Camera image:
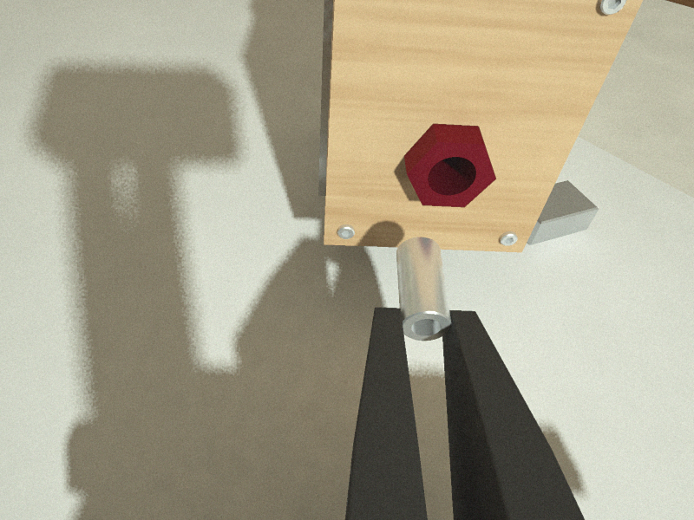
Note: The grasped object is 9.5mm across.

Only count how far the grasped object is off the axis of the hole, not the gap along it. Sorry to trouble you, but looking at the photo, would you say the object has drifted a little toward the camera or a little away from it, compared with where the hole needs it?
away
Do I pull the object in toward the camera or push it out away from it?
Pull it in toward the camera, 10.0 mm.
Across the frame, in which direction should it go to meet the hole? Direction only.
right
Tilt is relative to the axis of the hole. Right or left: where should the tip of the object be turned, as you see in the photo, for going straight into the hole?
left
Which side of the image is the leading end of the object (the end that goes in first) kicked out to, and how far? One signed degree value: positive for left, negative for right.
-2°
